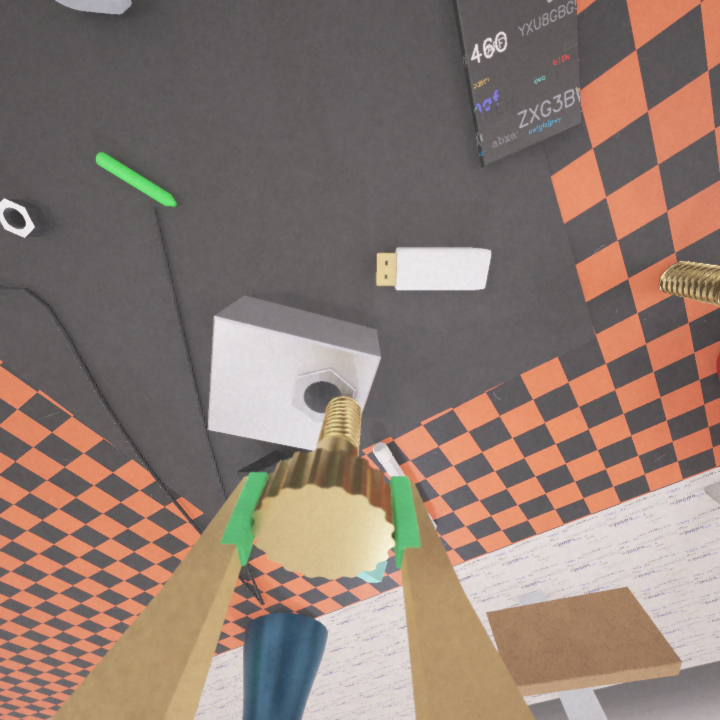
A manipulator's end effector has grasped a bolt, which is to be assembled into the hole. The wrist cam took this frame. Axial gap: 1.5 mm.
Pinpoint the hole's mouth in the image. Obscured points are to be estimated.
(323, 397)
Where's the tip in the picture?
(344, 410)
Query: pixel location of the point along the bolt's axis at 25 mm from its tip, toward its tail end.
(337, 451)
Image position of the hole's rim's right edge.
(342, 400)
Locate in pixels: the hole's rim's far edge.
(321, 413)
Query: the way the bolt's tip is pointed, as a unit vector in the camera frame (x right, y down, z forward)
[0.04, -0.41, 0.91]
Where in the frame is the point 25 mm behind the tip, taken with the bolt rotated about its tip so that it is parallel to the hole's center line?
(340, 452)
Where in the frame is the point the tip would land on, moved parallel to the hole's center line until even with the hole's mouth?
(344, 408)
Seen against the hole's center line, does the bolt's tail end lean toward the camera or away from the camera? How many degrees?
Toward, 1°
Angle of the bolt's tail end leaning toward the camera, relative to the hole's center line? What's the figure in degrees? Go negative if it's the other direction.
1
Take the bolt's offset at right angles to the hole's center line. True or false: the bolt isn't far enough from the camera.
False
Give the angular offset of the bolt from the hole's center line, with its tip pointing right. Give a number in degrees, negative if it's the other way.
3
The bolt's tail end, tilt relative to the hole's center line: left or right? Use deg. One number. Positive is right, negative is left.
-3
